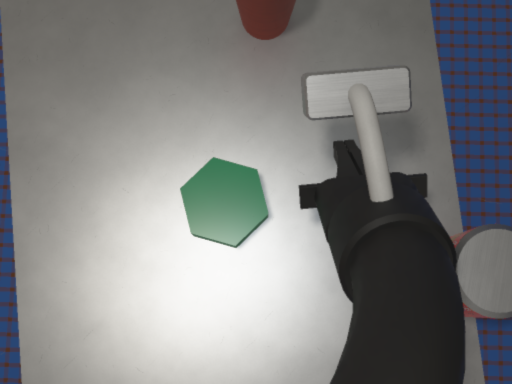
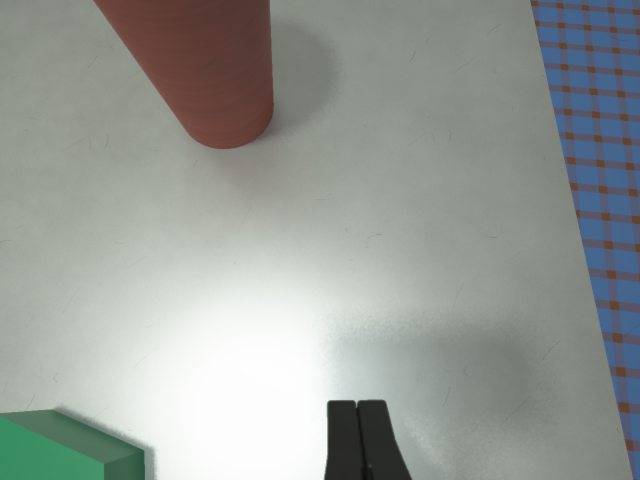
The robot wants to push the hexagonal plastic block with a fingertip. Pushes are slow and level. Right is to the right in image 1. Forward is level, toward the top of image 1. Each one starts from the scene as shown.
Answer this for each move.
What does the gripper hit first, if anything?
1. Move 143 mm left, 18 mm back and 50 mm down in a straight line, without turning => The hexagonal plastic block
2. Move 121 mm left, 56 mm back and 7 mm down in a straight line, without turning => The hexagonal plastic block
